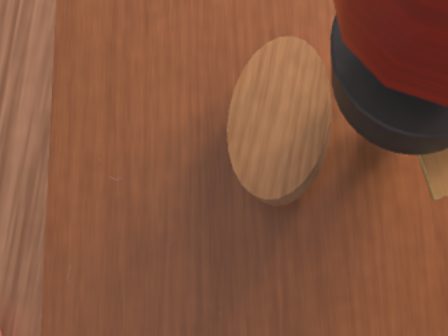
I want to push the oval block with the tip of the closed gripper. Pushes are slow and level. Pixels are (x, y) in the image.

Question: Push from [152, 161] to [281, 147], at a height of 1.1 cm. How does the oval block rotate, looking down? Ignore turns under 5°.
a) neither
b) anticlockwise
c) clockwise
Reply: b
